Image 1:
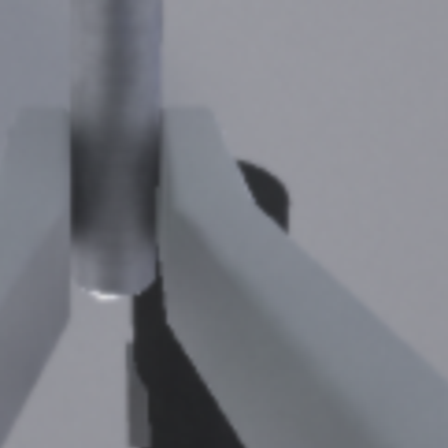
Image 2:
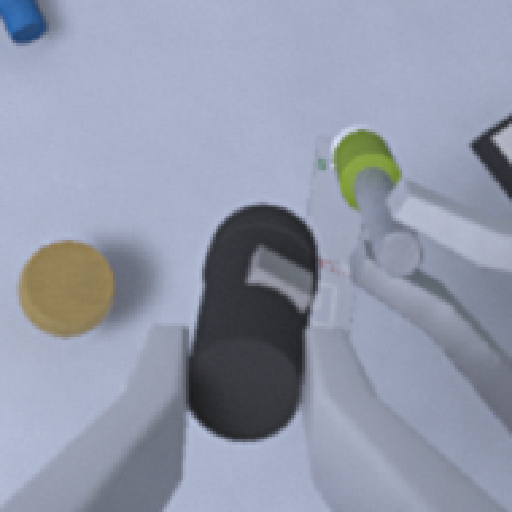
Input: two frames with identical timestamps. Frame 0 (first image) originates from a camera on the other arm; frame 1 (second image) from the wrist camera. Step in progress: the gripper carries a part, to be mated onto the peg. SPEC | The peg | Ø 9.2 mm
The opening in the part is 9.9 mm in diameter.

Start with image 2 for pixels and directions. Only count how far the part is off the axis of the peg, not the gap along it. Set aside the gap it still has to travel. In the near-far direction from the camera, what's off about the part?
It's too near the camera.
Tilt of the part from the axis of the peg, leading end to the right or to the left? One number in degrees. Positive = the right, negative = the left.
+3
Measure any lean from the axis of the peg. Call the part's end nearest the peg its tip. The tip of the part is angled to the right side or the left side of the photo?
It is angled to the right side.
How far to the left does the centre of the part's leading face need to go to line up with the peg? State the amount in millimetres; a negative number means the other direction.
-25.4
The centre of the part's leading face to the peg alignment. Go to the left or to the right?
right
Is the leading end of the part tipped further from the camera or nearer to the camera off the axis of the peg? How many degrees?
further, 1 degree
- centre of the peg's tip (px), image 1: (113, 277)
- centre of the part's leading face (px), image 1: (206, 193)
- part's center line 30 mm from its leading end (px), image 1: (202, 389)
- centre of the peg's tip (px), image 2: (399, 256)
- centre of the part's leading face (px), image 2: (263, 255)
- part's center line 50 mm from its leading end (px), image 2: (244, 379)
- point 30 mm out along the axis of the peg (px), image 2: (425, 321)
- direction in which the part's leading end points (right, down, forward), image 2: [0.07, -0.35, 0.93]
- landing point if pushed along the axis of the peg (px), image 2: (263, 252)
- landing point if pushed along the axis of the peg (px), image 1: (206, 181)
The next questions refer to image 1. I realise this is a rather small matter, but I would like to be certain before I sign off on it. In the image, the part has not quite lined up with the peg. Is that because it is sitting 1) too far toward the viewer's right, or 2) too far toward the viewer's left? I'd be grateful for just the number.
1
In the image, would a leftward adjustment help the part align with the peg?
Yes
